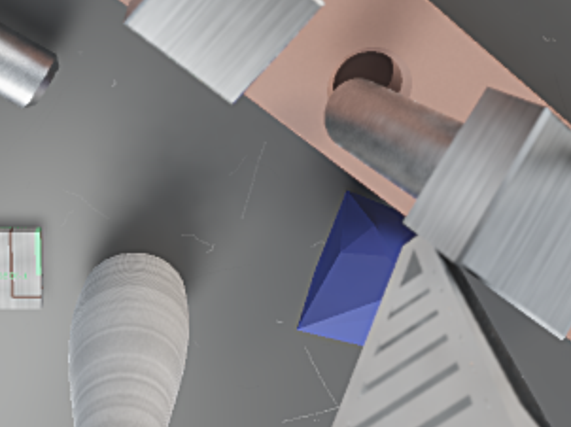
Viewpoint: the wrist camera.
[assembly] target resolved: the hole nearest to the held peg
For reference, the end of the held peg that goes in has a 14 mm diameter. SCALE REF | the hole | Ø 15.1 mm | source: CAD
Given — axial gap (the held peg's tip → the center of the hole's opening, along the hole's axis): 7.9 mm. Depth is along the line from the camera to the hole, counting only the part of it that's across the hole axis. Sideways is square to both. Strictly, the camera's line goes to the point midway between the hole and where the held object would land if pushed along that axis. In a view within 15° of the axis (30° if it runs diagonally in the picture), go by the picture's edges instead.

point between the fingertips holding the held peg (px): (510, 191)
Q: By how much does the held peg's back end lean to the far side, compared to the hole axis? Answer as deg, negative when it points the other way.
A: -2
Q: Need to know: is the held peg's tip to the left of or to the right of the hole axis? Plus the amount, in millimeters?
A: left, 5.8 mm
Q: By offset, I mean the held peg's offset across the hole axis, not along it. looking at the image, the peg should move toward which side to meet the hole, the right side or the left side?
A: the right side
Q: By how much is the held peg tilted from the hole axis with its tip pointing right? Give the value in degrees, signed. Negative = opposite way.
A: -19
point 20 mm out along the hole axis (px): (403, 139)
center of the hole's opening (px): (369, 87)
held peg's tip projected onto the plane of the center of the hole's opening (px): (340, 92)
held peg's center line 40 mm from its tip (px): (505, 198)
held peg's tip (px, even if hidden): (350, 110)
